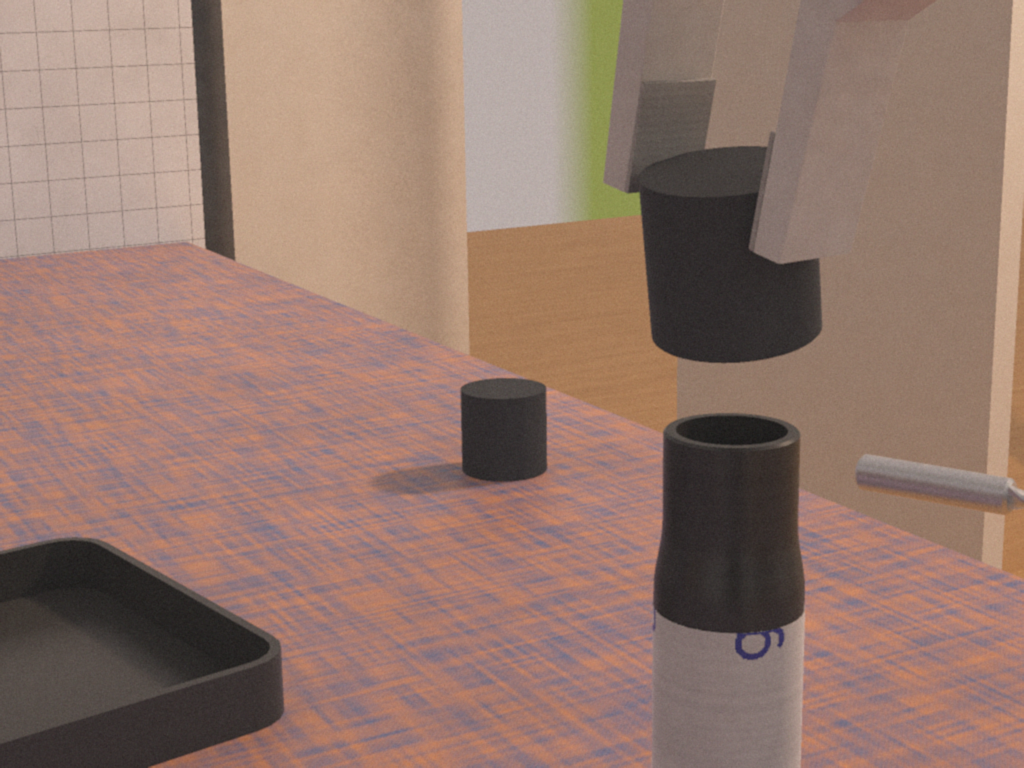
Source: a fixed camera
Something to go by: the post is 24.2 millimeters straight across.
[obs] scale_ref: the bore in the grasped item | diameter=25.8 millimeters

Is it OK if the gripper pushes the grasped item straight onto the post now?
No. Swing the grasped item's rear end 4° right and 9° farther from the camera, pivoting on its lower end. Then push it straight on.
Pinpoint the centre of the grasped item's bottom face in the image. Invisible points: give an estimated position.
[736, 331]
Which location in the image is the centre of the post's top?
[731, 429]
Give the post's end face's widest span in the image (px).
132
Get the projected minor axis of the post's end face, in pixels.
35
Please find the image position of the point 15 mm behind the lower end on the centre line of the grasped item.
[731, 249]
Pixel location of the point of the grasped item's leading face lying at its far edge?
[735, 301]
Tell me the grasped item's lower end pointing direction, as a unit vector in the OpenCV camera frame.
[0.11, 0.92, 0.38]
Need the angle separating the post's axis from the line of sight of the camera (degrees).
75
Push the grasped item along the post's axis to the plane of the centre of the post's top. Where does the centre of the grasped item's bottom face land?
[734, 430]
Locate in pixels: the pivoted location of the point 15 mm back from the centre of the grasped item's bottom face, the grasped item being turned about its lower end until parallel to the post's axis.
[737, 245]
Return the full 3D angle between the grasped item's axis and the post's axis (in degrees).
10
